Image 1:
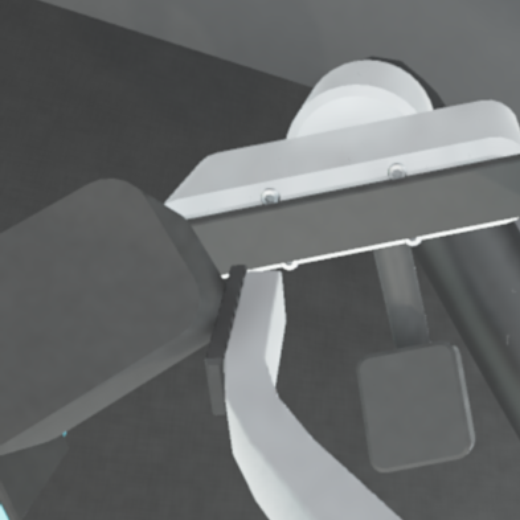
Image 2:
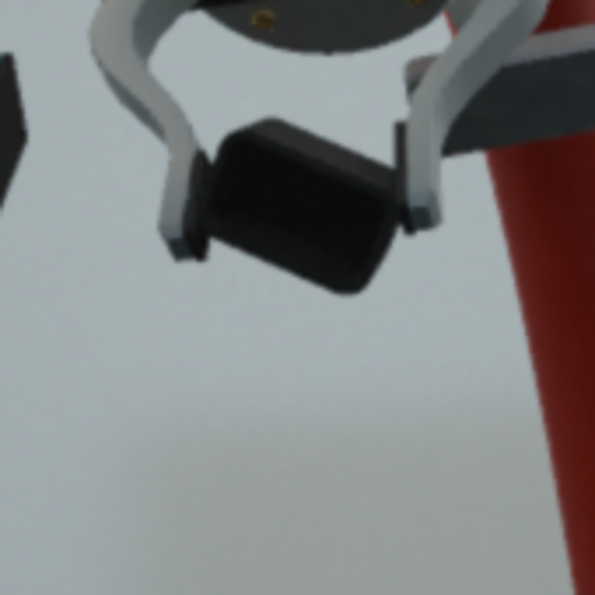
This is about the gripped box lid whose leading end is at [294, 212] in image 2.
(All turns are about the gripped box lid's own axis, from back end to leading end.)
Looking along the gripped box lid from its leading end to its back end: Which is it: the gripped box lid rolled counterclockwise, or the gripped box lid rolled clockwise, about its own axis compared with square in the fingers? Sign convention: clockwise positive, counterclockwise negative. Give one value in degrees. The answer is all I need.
+31
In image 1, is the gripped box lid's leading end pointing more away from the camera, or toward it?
Away
